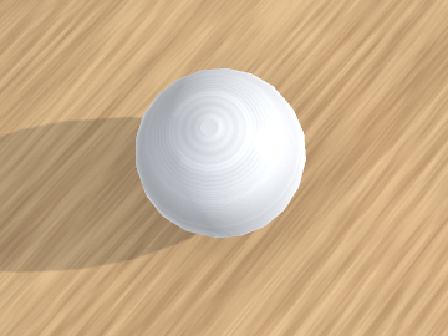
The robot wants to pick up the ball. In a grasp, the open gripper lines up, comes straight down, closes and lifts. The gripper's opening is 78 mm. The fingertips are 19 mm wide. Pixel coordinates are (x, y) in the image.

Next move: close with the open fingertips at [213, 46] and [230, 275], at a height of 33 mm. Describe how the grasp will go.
It's held firmly, and lifts cleanly.
